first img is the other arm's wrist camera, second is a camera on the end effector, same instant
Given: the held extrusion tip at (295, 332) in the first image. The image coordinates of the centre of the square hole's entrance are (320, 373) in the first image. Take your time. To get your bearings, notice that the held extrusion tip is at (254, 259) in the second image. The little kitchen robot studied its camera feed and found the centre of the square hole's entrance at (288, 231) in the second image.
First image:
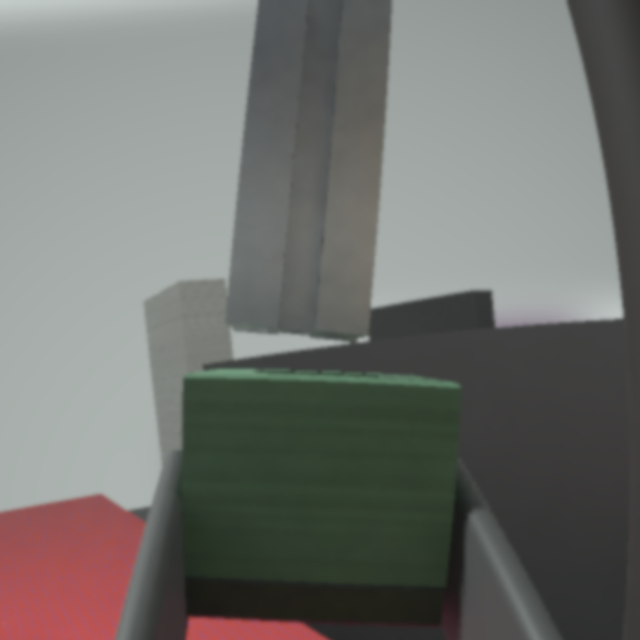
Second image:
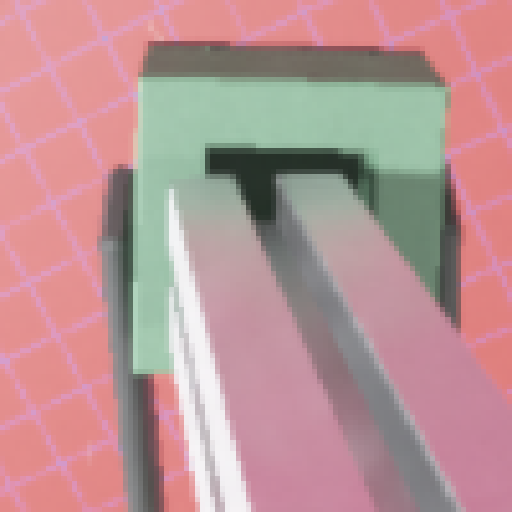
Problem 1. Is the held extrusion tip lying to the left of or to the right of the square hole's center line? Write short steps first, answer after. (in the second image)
Tip at (254, 259), square hole at (288, 231)
Gap along the axis ≈ 4.7 mm
Pushed straight in, it lands at (253, 247)
Its miss has a component of 35.2 px left
Scale that way ≈ 11.12 px/mm
Offset = 35.2 / 11.12 = 3.2 mm
Answer: left

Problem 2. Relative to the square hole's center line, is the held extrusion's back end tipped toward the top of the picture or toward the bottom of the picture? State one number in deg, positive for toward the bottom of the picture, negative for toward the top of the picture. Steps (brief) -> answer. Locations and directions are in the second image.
Tip at (254, 259)
50 mm back along its center line: (322, 429)
If it were straight, that would be at (270, 450)
The difference has a component of 18.8 px toward the top of the picture
At about 14.9 px/mm, that's 18.8 / 14.9 = 1.3 mm
Its back end leans asin(1.3 / 50) = 1° that way, so its tip points toward the bottom of the picture
Answer: -1

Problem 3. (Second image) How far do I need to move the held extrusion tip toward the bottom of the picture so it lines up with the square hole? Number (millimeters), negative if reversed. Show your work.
Tip at (254, 259), square hole at (288, 231)
Gap along the axis ≈ 4.7 mm
Pushed straight in, it lands at (253, 247)
Its miss has a component of 14.8 px toward the bottom of the picture
Scale that way ≈ 10.72 px/mm
Offset = 14.8 / 10.72 = 1.4 mm
Answer: -1.4

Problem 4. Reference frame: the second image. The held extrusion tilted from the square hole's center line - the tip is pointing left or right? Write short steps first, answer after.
Tip at (254, 259)
50 mm back along its center line: (322, 429)
If it were straight, that would be at (270, 450)
The difference has a component of 53.0 px right
At about 15.84 px/mm, that's 53.0 / 15.84 = 3.3 mm
Its back end leans asin(3.3 / 50) = 4° that way, so its tip points left
Answer: left

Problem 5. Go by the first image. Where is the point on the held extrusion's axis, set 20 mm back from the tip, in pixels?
(310, 168)

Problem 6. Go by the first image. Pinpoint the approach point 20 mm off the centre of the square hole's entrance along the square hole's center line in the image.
(324, 207)

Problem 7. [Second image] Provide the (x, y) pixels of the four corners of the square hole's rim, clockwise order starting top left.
(205, 145), (378, 151), (369, 315), (201, 311)

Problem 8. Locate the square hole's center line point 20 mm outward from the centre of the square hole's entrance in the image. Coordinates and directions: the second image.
(297, 287)

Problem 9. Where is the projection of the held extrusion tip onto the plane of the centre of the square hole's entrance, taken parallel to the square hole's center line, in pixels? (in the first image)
(294, 373)
